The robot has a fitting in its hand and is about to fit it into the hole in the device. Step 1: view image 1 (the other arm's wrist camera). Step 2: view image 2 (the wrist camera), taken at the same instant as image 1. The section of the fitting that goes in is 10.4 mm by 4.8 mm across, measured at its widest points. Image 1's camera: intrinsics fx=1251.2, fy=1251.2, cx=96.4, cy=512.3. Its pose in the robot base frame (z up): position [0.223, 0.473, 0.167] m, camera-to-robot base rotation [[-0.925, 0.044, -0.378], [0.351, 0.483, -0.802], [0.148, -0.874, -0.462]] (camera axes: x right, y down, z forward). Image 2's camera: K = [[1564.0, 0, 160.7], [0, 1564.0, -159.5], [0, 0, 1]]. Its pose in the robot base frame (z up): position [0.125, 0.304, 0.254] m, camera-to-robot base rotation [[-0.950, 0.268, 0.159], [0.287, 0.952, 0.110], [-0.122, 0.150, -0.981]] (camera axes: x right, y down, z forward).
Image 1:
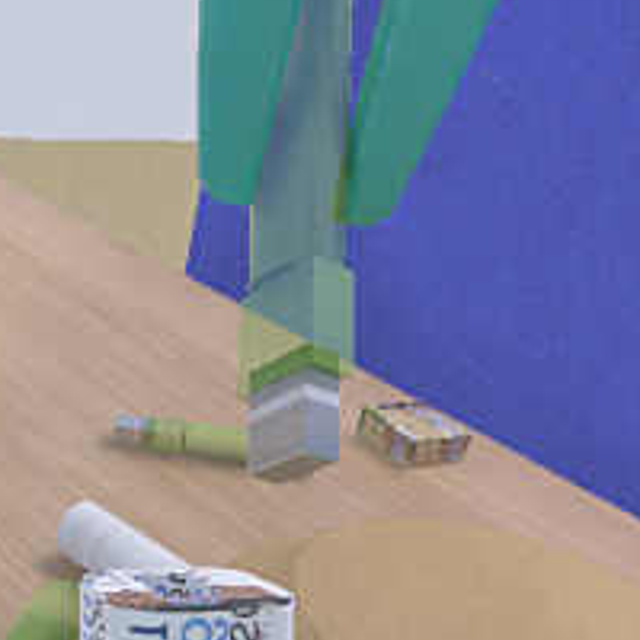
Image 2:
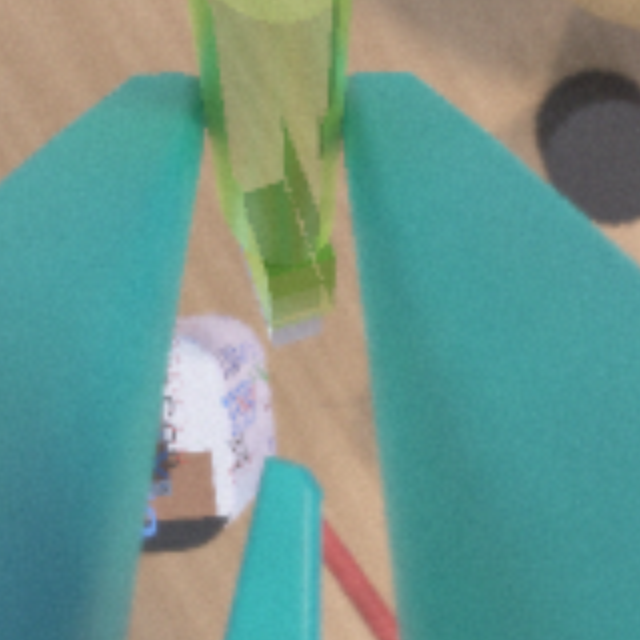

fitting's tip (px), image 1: (291,469)
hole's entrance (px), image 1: (176,584)
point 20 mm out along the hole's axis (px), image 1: (178,382)
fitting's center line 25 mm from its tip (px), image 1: (295,270)
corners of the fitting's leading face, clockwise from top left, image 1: (248,476), (303,453), (336,462), (280,484)
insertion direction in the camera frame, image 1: [0.00, 0.99, 0.13]
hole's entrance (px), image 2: (137,435)
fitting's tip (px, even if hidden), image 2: (279,291)
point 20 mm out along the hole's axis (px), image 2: (85,466)
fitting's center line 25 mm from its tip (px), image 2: (275,183)
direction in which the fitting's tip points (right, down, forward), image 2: [0.08, 0.59, 0.80]
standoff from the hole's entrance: 10 mm
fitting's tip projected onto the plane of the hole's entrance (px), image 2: (293,285)
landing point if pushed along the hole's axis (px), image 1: (289,556)

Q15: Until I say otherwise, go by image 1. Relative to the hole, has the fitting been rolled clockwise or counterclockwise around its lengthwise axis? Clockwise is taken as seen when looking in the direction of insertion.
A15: counterclockwise

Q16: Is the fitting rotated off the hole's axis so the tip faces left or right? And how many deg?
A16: 1° left

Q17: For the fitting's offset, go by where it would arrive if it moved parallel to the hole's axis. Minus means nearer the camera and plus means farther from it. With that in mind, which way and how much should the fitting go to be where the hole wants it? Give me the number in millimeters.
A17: -19 mm

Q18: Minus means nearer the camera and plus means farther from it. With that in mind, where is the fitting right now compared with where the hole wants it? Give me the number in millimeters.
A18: +19 mm

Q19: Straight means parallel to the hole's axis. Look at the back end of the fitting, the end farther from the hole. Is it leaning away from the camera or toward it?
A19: Away

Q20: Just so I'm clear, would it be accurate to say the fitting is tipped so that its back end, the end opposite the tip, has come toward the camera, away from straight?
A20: No

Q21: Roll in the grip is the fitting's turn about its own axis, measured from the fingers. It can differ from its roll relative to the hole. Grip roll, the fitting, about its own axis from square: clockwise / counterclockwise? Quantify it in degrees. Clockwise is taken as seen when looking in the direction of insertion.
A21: 18° counterclockwise

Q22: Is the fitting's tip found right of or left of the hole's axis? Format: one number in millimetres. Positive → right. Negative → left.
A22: 12

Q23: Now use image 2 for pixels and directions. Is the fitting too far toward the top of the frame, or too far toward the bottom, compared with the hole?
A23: Too far toward the top

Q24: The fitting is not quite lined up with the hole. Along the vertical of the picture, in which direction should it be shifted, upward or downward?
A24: Downward
